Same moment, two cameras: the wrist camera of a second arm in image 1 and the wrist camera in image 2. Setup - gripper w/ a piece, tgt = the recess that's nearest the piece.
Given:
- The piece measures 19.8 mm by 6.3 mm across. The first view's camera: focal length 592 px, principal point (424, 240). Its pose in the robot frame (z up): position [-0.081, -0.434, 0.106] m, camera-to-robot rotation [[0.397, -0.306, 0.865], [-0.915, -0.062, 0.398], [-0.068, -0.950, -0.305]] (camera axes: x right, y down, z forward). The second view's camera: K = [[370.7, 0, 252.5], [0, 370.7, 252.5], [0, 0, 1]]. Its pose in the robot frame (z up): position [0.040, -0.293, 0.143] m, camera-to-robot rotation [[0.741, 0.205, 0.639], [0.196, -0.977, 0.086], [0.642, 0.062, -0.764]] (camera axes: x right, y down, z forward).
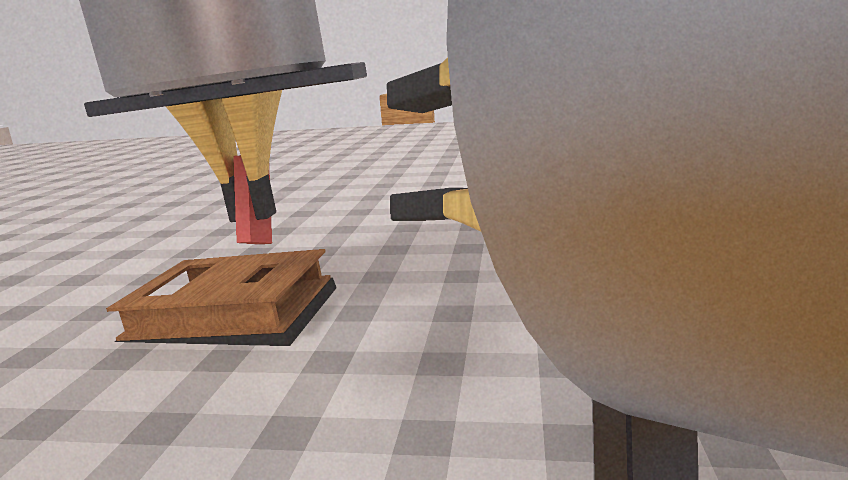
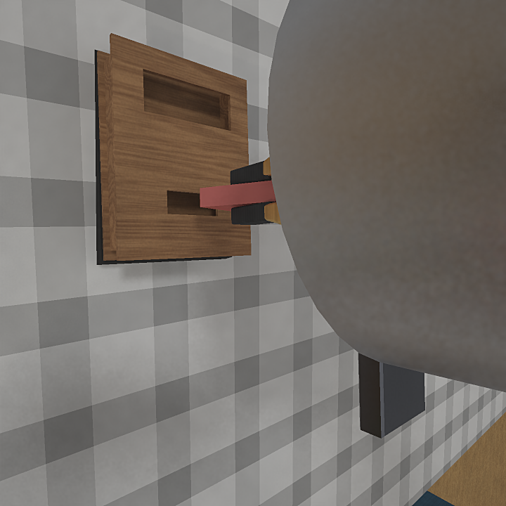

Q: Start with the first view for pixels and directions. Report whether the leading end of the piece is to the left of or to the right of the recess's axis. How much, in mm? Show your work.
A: Leading end at (255, 243), recess at (259, 273)
Gap along the axis ≈ 13.1 mm
Pushed straight in, it lands at (261, 271)
Its miss has a component of 2.2 px right
Scale that way ≈ 2.38 px/mm
Offset = 2.2 / 2.38 = 0.9 mm
Final answer: right, 0.9 mm
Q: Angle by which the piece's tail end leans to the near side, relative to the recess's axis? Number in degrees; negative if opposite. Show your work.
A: If it were straight, the piece would be seen about 76° from end-on
It's seen about 93° from end-on
Its tail end leans 93 - 76 = 17° to the far side, so its leading end points to the near side
Final answer: -17
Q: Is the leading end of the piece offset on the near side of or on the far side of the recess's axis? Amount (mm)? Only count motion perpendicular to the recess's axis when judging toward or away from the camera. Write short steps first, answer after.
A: The first view: leading end at (255, 243), recess at (259, 273)
The second view: leading end at (216, 200), recess at (193, 203)
Let g be the gap along the axis, d the offset away from the first view's camera, and s the offset to the right in the first view
s ≈ 0.9 mm
In the first view it looks 12.9 mm out along the axis: 0.96 g + 0.29 d = 12.9
In the second view it looks 8.1 mm out along the axis: 0.53 g + 0.82 d + 0.22 s = 8.1
Solving: g = 13.1 mm, d = 1.2 mm
Final answer: far side, 1.2 mm
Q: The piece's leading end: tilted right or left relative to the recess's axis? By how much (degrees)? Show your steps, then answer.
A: Leading end at (255, 243)
10 mm back along its center line: (254, 220)
If it were straight, that would be at (249, 221)
The difference has a component of 4.5 px right
At about 2.42 px/mm, that's 4.5 / 2.42 = 1.9 mm
Its tail end leans asin(1.9 / 10) = 11° that way, so its leading end points left
Final answer: left, 11°
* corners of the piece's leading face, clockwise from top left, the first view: (236, 243), (250, 242), (272, 243), (259, 244)
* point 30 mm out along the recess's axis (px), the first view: (244, 206)
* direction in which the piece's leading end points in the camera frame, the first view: [0.05, 1.00, -0.05]
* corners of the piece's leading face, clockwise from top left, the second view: (199, 188), (231, 194), (231, 211), (199, 207)
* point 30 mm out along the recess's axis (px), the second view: (242, 193)
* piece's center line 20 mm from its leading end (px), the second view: (266, 196)
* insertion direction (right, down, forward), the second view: [-0.64, 0.01, 0.77]
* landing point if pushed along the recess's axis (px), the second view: (197, 204)
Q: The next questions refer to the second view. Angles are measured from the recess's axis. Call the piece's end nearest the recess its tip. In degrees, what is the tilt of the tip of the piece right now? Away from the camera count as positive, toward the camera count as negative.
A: -20°
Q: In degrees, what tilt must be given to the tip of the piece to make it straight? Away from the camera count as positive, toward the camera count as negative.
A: +20°
